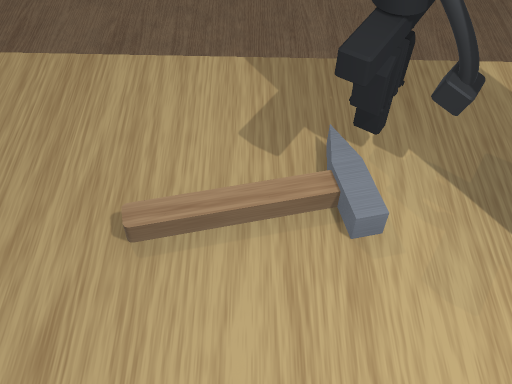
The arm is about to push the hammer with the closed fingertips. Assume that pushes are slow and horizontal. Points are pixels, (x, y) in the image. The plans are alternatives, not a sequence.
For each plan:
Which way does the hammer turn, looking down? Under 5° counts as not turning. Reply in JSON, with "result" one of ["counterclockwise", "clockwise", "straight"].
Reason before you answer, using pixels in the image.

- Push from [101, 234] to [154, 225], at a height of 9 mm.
Center of mass: [340, 188]
Looking along the push, its line passes 2 mm right of the center of mass.
That leaves almost no lever to turn it.
Answer: {"result": "straight"}

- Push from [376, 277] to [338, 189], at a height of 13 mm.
Center of mass: [340, 188]
Looking along the push, its line passes 1 mm left of the center of mass.
That leaves almost no lever to turn it.
Answer: {"result": "straight"}
